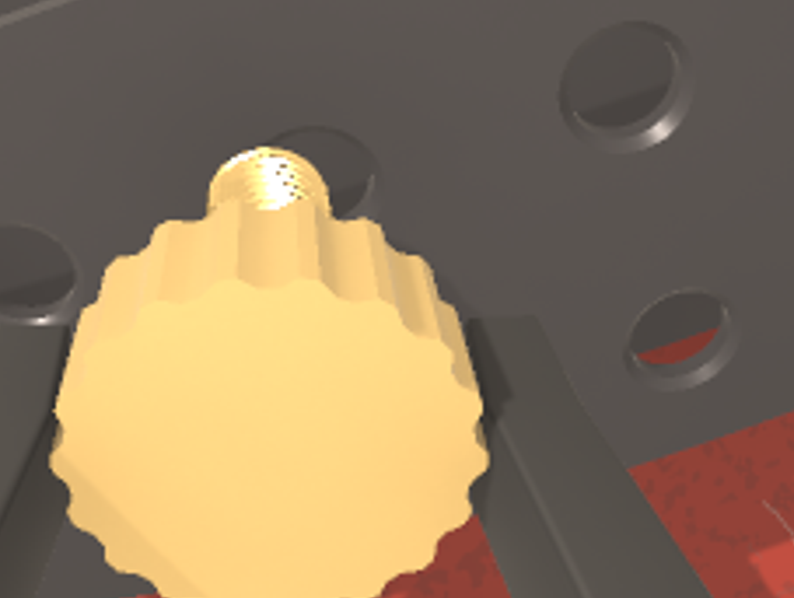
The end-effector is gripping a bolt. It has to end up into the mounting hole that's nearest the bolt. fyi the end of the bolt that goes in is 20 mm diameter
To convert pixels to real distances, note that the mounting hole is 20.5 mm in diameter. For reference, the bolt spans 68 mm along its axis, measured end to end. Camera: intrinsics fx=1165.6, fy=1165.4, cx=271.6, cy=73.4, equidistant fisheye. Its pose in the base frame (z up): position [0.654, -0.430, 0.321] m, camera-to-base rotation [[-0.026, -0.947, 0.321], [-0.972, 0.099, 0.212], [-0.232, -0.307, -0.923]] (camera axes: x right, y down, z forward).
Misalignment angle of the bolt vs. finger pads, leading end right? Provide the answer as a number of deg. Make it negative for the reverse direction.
0
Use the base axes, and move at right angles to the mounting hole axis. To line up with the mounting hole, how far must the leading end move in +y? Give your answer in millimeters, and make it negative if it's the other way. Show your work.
Move right ≈ 7.5 mm, along [-0.01, -0.98, -0.21]
Move away from the camera ≈ 4.4 mm, along [-0.75, 0.15, -0.64]
y: 7.5 × -0.98 + 4.4 × 0.15 = -6.7 mm
=> -6.7
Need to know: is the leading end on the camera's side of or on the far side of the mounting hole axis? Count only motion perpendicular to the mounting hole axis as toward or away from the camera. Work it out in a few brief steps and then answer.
Leading end at (268, 201), mounting hole at (313, 190)
Gap along the axis ≈ 11.8 mm
Pushed straight in, it lands at (268, 168)
Its miss has a component of 22.9 px towards the camera
Scale that way ≈ 5.2 px/mm
Offset = 22.9 / 5.2 = 4.4 mm
=> Camera's side
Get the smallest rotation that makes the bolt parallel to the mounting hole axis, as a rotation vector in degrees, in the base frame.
[-1, -3, -1]
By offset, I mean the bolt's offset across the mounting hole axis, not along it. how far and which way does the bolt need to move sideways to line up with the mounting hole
7.5 mm right
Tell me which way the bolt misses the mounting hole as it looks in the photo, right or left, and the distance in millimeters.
Left, 7.5 millimeters
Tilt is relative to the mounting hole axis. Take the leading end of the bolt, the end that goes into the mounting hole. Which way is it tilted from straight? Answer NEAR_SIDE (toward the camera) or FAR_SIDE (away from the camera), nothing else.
FAR_SIDE
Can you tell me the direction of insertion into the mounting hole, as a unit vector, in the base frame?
[0.66, 0.15, -0.74]
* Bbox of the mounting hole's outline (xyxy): [253, 136, 372, 241]
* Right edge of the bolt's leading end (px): (324, 200)
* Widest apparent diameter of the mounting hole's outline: 119 px
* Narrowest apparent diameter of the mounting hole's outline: 104 px
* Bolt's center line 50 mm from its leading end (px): (268, 375)
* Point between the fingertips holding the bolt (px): (268, 376)
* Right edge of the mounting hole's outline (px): (373, 189)
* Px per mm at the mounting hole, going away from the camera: 5.1
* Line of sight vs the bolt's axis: 25 deg
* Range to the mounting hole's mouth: 20.0 cm
